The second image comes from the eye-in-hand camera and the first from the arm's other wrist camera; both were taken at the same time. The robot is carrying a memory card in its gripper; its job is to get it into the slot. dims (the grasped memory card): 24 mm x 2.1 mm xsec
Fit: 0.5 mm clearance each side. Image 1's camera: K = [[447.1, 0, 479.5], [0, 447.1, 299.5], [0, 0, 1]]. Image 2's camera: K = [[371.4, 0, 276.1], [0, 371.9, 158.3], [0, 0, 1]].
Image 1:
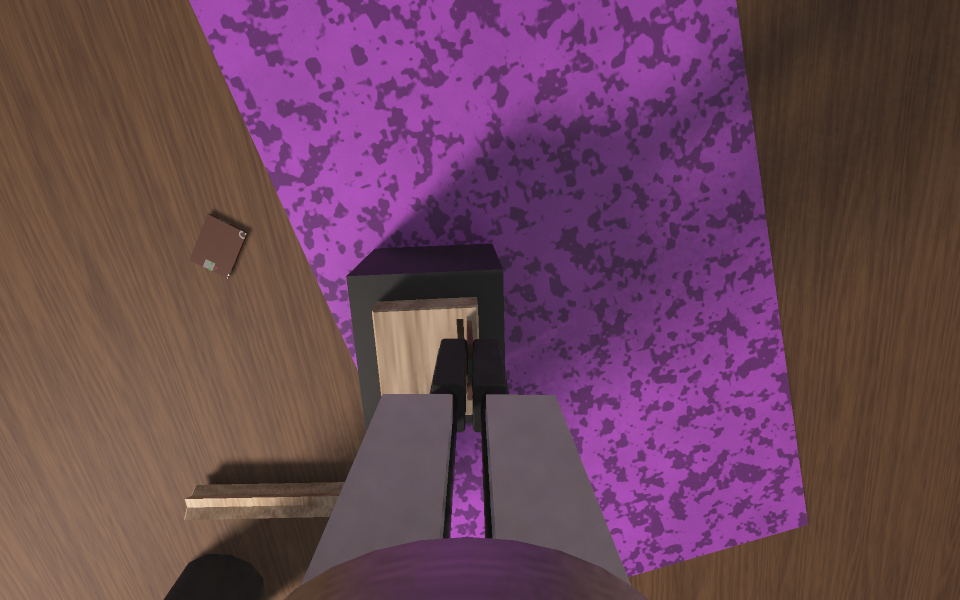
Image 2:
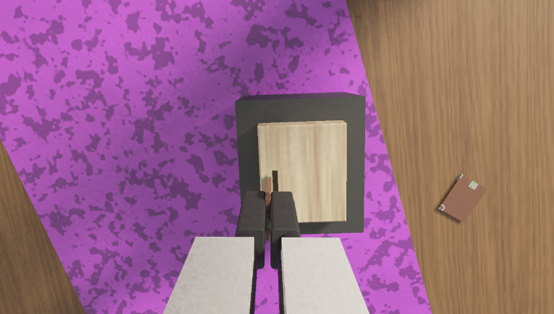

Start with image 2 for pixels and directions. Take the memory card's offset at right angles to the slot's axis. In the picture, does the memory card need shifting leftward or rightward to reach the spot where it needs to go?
It needs shifting rightward.
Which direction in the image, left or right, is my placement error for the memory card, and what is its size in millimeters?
Left, 3.3 mm
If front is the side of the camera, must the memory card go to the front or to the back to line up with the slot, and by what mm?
To the front, 1.8 mm.
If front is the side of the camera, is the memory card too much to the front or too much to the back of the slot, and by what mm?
Too much to the back, 1.8 mm.
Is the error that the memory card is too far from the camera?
Yes
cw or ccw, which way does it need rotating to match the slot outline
ccw
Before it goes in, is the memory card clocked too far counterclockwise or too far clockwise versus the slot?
clockwise
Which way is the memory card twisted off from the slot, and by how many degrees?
Clockwise, 3°
